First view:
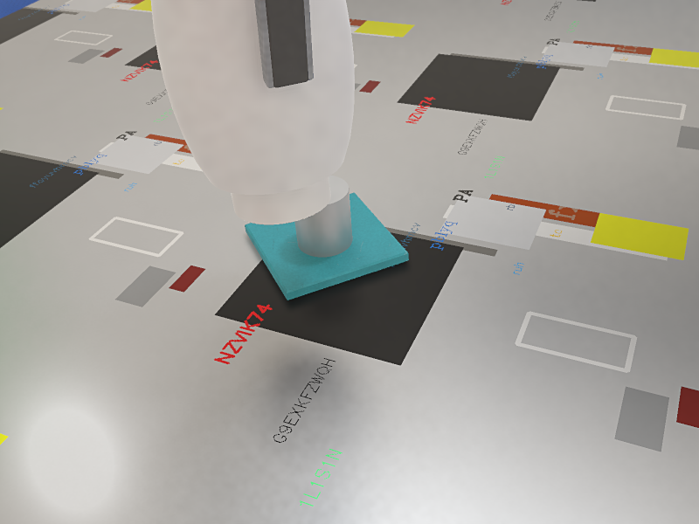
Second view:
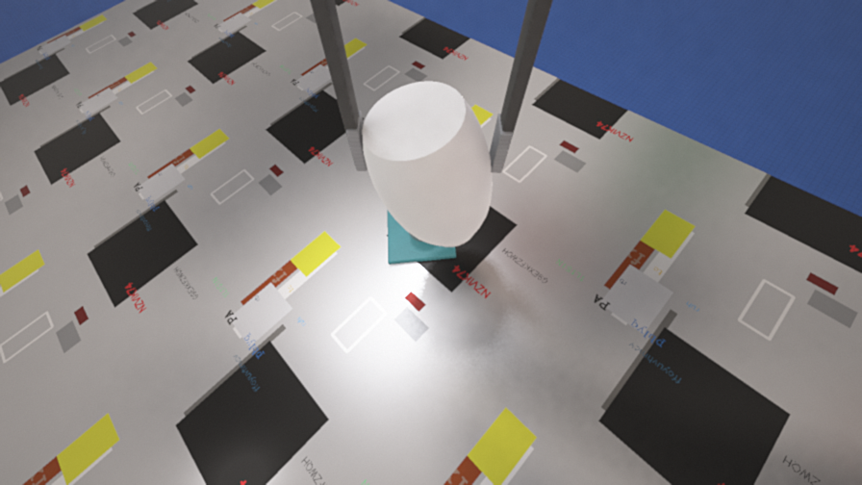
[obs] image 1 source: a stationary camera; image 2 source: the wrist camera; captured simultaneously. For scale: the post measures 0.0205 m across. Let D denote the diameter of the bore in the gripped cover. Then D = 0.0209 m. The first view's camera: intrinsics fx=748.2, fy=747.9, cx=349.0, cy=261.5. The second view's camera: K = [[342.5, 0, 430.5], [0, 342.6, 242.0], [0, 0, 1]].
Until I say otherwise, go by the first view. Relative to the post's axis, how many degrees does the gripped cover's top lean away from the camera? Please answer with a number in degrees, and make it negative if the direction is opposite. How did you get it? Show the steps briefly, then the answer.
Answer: If it were straight, the gripped cover would be seen about 58° from end-on
It's seen about 65° from end-on
Its top leans 65 - 58 = 7° away from the camera, so its bottom points toward the camera
Answer: 7
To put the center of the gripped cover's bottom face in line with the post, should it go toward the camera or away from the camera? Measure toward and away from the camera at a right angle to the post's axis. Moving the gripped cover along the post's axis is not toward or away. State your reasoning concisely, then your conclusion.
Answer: The first view: bottom at (282, 202), post at (319, 189)
The second view: bottom at (451, 223), post at (418, 211)
Let g be the gap along the axis, d the offset away from the first view's camera, and s the offset to the right in the first view
s ≈ -12.7 mm
In the first view it looks -2.8 mm out along the axis: 0.85 g + 0.53 d + 0.01 s = -2.8
In the second view it looks 17.3 mm across the axis (right is positive): -0.89 d + 0.45 s = 17.3
Solving: g = 13.0 mm, d = -25.9 mm
Answer: Away
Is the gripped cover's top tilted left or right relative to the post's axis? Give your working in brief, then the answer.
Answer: Bottom at (282, 202)
50 mm back along its center line: (255, 42)
If it were straight, that would be at (261, 49)
The difference has a component of 6.2 px left
At about 3.62 px/mm, that's 6.2 / 3.62 = 1.7 mm
Its top leans asin(1.7 / 50) = 2° that way, so its bottom points right
Answer: Left
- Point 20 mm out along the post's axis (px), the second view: (413, 193)
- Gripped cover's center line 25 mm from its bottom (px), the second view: (442, 199)
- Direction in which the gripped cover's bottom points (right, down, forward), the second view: [0.24, 0.46, 0.86]
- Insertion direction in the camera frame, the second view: [0.11, 0.47, 0.88]
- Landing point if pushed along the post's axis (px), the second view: (453, 234)
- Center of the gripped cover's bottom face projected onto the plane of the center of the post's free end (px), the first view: (287, 235)
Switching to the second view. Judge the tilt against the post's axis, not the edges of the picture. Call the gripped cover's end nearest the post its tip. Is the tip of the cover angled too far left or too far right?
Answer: Too far right
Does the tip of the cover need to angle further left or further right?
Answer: Further left
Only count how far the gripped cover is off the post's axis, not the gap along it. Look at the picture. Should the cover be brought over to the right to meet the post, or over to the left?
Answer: left
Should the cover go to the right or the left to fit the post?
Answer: It should go to the left.
